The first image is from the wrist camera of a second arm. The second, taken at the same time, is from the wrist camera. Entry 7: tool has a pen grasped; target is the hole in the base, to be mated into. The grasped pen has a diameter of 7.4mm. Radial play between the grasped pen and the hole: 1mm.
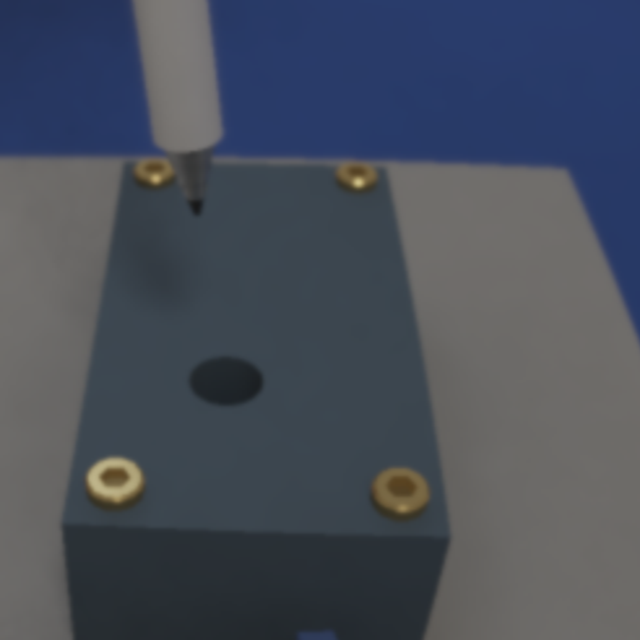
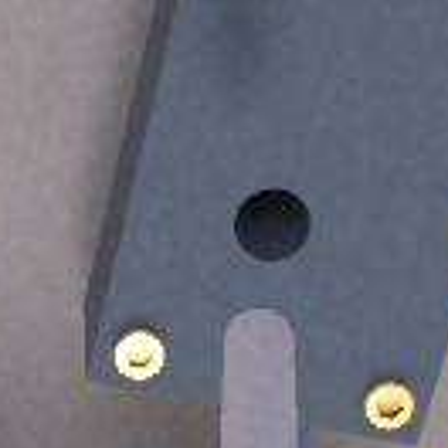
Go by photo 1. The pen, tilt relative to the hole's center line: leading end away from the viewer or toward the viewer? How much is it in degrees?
toward, 1°
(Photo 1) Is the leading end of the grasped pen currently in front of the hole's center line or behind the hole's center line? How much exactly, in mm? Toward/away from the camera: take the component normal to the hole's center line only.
in front, 1.5 mm
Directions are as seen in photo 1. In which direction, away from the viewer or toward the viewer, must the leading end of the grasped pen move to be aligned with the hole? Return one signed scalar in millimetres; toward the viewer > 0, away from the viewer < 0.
-1.5
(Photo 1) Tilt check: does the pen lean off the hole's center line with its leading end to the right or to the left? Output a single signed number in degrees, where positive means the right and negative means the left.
5
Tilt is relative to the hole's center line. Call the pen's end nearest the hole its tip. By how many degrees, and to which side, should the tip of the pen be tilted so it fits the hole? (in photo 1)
5° to the left
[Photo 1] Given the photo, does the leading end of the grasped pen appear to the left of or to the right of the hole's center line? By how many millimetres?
left, 3.6 mm
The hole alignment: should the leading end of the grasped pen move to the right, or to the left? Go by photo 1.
right
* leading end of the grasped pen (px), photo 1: [197, 214]
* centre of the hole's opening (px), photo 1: [226, 380]
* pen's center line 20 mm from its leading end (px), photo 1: [176, 48]
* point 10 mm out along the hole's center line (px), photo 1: [227, 317]
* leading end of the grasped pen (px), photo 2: [258, 309]
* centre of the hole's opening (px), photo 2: [272, 225]
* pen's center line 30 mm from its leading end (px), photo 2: [258, 413]
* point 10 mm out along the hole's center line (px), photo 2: [280, 254]
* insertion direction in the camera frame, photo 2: [-0.08, -0.44, 0.89]
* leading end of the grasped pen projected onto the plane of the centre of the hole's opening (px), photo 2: [241, 230]
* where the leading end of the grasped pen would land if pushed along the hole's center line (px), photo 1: [197, 387]
